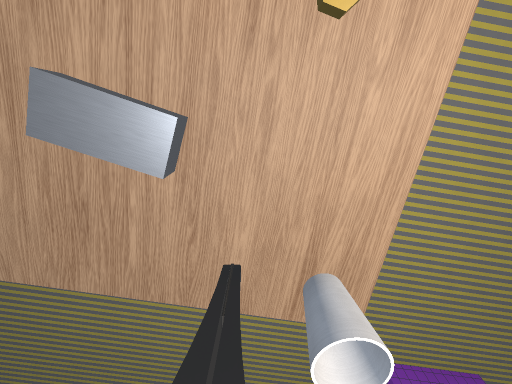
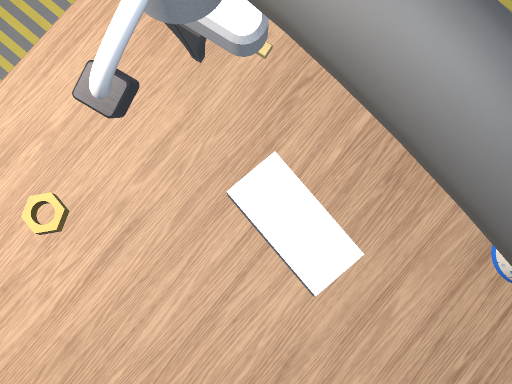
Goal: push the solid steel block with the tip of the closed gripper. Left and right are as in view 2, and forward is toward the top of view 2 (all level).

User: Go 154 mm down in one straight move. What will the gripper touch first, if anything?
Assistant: Nothing
